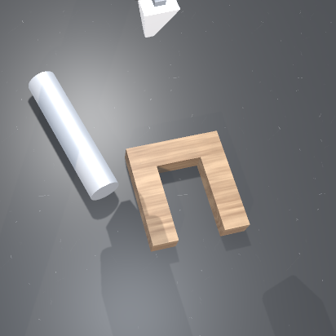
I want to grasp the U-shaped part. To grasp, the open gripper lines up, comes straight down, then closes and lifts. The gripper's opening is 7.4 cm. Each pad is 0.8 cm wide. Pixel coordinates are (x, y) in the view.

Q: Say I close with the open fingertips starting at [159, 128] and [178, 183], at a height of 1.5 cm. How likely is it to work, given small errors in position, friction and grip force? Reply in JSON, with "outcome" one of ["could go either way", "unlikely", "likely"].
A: {"outcome": "likely"}
